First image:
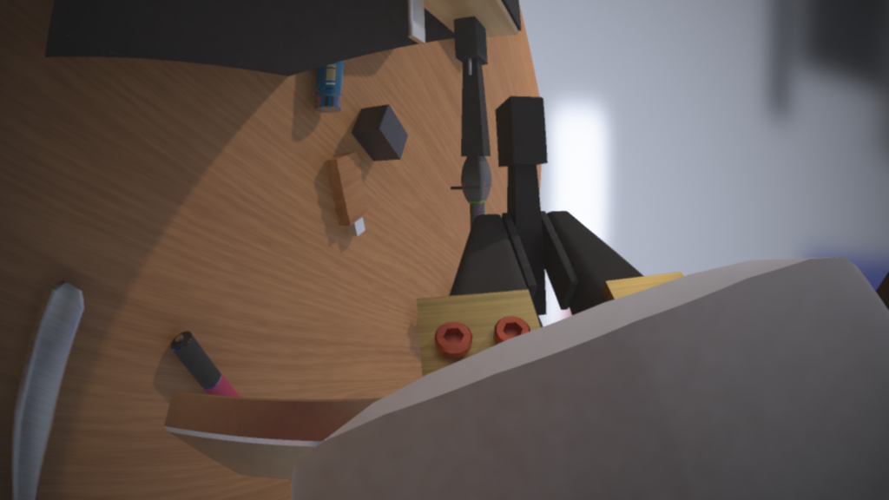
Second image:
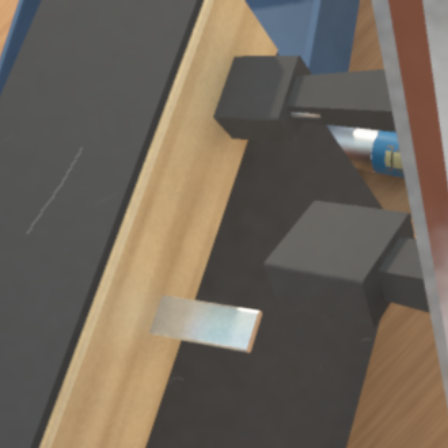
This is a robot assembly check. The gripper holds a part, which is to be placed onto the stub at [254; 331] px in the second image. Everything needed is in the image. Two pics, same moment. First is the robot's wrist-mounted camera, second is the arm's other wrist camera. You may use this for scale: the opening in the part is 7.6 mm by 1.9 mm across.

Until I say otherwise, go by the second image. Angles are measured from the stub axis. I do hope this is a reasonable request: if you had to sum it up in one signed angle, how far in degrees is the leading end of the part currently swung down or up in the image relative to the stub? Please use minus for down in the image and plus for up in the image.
+3°

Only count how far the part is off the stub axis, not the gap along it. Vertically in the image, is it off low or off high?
High

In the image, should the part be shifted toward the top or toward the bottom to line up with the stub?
Toward the bottom

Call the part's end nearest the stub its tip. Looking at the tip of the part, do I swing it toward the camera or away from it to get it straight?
Toward

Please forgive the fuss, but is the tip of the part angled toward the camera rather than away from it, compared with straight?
No

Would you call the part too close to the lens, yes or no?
Yes

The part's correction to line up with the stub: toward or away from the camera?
Away

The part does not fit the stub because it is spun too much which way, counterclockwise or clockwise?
clockwise
